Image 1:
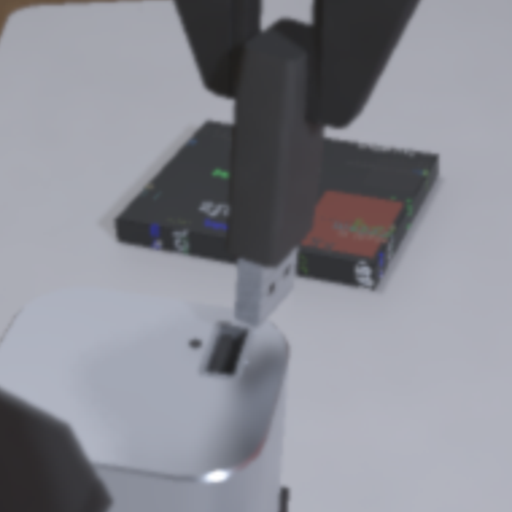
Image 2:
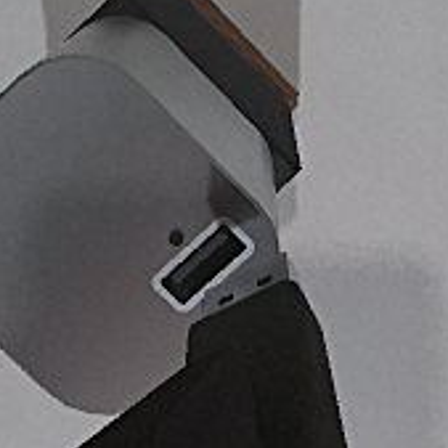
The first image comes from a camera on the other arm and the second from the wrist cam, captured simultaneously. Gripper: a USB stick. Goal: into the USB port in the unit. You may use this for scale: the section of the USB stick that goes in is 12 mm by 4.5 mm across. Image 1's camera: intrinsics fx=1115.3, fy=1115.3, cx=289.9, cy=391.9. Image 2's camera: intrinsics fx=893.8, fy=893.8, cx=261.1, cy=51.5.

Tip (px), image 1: (263, 304)
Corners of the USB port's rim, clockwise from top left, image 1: (221, 324), (250, 328), (234, 376), (203, 371)
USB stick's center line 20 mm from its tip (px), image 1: (273, 194)
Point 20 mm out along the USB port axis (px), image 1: (230, 243)
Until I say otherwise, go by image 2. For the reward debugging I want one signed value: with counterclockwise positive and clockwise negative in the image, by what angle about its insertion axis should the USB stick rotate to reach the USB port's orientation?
16.6°
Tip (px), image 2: (252, 284)
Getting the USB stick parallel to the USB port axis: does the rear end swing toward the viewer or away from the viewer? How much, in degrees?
1.0° toward
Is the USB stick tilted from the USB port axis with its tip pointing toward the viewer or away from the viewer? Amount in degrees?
1.0° toward
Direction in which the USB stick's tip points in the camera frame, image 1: [-0.09, 0.75, 0.66]
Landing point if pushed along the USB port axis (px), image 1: (262, 335)
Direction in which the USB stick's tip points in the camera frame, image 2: [-0.04, -0.18, 0.98]
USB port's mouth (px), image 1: (227, 349)
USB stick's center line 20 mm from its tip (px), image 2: (257, 367)
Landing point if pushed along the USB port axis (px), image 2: (252, 265)
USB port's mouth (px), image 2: (203, 264)
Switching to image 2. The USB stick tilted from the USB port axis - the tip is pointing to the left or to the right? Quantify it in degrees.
1.6° left
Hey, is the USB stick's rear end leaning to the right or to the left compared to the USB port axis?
Right
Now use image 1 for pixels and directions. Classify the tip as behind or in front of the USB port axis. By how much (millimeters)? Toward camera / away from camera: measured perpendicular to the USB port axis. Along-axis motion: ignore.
3.8 mm behind
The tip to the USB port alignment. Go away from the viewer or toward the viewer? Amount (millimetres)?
3.8 mm toward
